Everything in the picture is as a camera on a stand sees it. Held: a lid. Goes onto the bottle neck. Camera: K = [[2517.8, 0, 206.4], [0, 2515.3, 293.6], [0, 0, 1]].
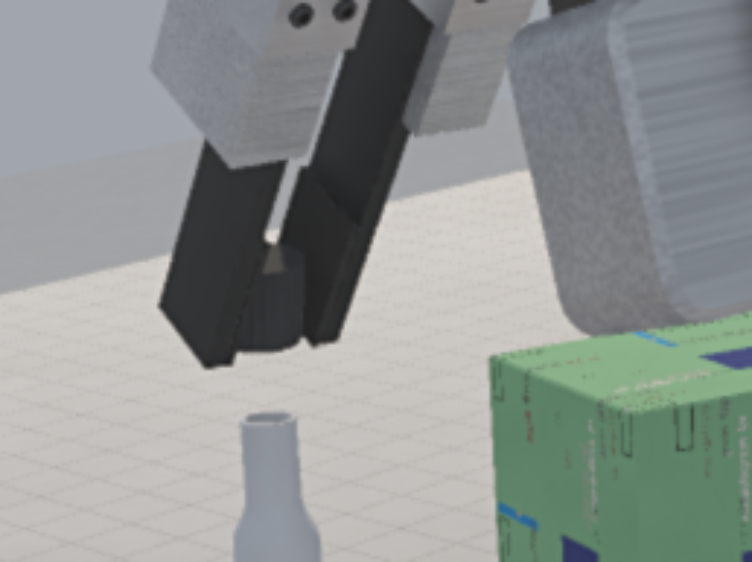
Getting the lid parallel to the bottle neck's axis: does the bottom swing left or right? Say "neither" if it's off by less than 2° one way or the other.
Right
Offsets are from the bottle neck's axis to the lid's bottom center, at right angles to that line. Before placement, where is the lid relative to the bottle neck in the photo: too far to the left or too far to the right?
It's too far to the left.
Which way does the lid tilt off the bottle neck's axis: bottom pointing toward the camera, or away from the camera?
Away
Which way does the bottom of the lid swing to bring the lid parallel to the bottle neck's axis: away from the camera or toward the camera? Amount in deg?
Toward, 8°
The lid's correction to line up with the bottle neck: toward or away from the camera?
Away
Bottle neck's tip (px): (267, 417)
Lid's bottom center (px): (254, 336)
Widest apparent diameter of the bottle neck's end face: 57 px
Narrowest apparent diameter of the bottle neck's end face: 15 px
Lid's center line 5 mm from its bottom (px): (255, 309)
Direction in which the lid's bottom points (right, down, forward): [-0.03, 0.93, 0.35]
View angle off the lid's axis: 68°
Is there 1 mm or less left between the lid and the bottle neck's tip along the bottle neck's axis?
No
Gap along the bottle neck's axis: 16 mm
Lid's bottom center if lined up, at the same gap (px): (261, 329)
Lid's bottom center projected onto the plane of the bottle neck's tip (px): (261, 425)
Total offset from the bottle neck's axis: 5 mm
